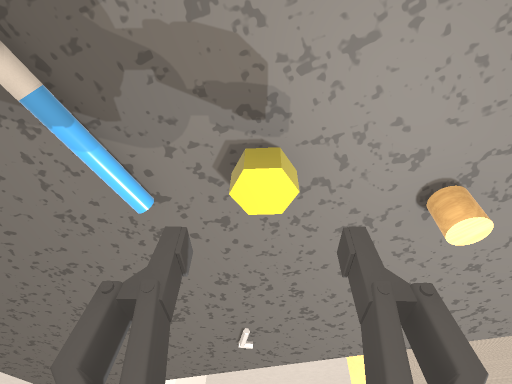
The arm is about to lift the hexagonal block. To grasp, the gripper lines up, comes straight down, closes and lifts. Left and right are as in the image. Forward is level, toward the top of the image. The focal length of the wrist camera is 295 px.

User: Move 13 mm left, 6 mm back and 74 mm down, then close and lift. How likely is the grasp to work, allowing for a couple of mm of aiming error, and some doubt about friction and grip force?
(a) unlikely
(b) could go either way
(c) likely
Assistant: b

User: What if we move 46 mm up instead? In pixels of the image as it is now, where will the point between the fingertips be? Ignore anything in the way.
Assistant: [264, 344]

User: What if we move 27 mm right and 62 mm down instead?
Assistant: [308, 161]

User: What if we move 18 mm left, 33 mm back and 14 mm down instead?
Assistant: [232, 256]

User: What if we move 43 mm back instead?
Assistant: [263, 289]
